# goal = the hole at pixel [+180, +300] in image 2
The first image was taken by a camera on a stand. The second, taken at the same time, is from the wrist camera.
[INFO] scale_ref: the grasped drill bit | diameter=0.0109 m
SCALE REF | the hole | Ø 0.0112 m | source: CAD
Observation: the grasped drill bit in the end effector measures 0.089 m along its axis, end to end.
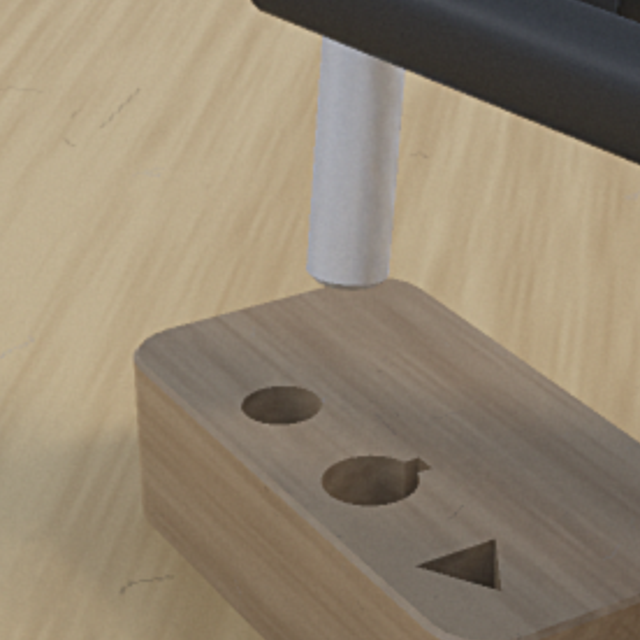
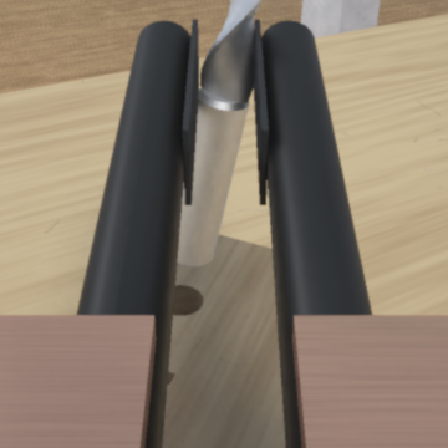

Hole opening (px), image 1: [281, 405]
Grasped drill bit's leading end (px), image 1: [347, 279]
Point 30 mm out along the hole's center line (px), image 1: [275, 206]
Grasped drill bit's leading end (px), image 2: [188, 254]
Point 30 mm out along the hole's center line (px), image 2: [184, 195]
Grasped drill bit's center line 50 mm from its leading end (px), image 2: [234, 47]
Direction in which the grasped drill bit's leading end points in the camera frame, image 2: [-0.20, 0.90, 0.39]
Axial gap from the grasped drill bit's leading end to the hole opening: 21.7 mm
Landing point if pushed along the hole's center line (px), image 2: [185, 331]
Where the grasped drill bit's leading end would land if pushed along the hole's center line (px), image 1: [349, 423]
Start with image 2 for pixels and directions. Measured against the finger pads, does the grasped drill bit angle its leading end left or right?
Left
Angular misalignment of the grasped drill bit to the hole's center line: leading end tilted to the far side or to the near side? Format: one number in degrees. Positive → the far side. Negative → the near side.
0
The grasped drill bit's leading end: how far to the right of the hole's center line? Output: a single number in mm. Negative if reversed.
1.5
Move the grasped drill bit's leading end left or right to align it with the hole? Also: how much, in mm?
Left, 1.5 mm
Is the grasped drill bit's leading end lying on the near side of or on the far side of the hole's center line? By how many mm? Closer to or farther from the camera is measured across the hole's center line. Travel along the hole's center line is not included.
Near side, 10.7 mm
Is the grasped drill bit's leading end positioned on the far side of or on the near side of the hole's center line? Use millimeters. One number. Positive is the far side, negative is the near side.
-10.7
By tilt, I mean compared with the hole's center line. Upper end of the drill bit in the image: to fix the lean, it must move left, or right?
left
